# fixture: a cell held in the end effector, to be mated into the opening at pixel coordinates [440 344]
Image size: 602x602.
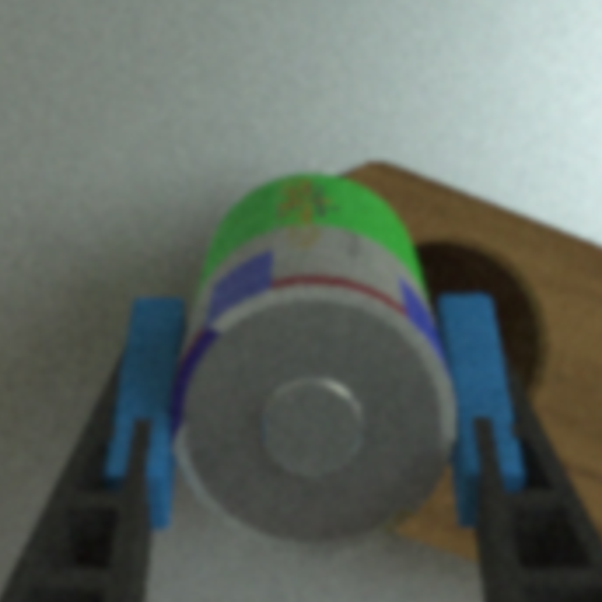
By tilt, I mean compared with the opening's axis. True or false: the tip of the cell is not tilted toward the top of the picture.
False
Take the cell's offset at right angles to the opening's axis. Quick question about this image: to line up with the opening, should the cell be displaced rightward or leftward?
It should be displaced rightward.
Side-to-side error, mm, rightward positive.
-21.9 mm
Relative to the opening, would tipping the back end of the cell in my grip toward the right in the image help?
Yes
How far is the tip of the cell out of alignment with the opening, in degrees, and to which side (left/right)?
6.4 degrees, right
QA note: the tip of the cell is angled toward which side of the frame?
Right
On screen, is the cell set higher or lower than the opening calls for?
higher
